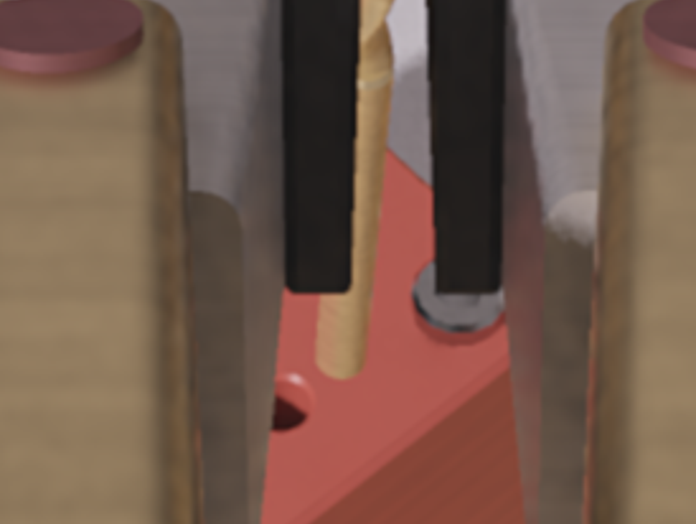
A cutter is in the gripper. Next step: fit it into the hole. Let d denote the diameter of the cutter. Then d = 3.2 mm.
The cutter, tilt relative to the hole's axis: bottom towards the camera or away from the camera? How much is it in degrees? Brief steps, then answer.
If it were straight, the cutter would be seen about 33° from end-on
It's seen about 37° from end-on
Its back end leans 37 - 33 = 4° away from the camera, so its bottom points towards the camera
Final answer: Towards, 4°

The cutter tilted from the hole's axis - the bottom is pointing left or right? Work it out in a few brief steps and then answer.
Bottom at (341, 360)
20 mm back along its center line: (359, 144)
If it were straight, that would be at (335, 163)
The difference has a component of 25.0 px right
At about 17.61 px/mm, that's 25.0 / 17.61 = 1.4 mm
Its back end leans asin(1.4 / 20) = 4° that way, so its bottom points left
Final answer: Left

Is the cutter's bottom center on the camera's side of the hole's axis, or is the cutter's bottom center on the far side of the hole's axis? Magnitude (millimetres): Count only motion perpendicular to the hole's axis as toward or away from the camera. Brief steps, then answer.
Bottom at (341, 360), hole at (282, 402)
Gap along the axis ≈ 7.6 mm
Pushed straight in, it lands at (342, 425)
Its miss has a component of 25.7 px towards the camera
Scale that way ≈ 13.58 px/mm
Offset = 25.7 / 13.58 = 1.9 mm
Final answer: Camera's side, 1.9 mm
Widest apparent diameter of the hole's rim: 58 px
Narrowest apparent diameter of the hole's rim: 51 px
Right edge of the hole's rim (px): (311, 401)
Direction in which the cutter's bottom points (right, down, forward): [-0.07, 0.77, 0.63]
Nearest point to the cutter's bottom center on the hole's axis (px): (278, 337)
